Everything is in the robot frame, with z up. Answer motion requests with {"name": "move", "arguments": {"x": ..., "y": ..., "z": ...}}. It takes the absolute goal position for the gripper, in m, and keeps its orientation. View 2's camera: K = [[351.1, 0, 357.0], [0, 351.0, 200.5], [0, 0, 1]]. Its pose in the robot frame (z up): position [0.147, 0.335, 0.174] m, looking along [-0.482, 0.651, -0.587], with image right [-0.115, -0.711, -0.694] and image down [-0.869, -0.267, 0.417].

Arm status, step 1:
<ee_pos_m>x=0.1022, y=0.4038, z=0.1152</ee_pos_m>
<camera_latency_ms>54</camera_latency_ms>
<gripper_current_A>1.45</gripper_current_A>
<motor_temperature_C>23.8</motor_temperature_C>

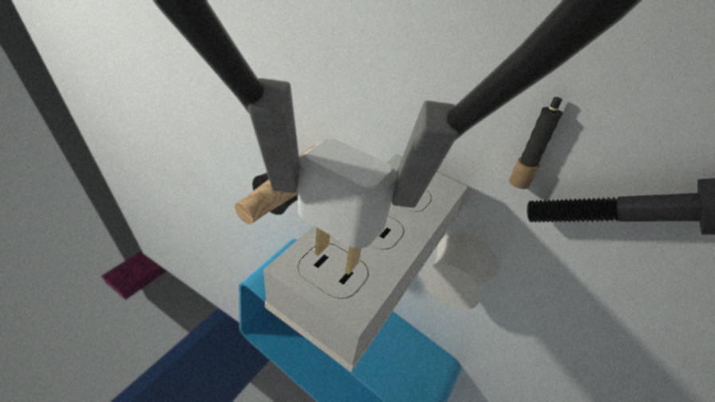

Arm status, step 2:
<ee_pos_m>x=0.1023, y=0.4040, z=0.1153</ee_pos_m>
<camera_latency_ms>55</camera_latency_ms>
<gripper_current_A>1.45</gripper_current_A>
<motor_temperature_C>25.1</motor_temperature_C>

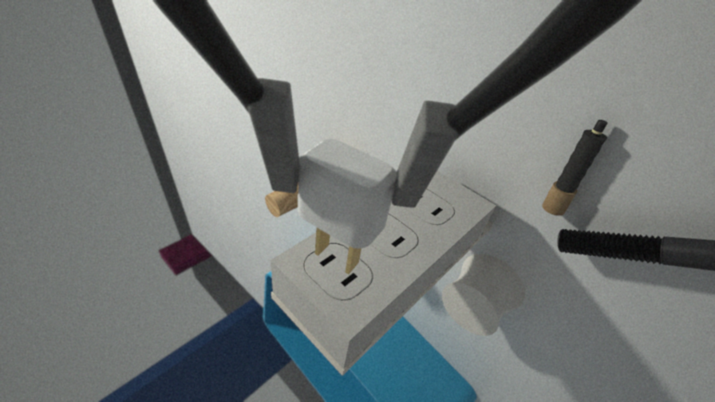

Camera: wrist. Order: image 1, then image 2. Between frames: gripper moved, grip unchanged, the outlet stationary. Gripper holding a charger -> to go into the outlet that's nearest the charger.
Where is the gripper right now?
x=0.1023, y=0.4040, z=0.1153

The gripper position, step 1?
x=0.1022, y=0.4038, z=0.1152

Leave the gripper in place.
{"name": "move", "arguments": {"x": 0.1023, "y": 0.4040, "z": 0.1153}}
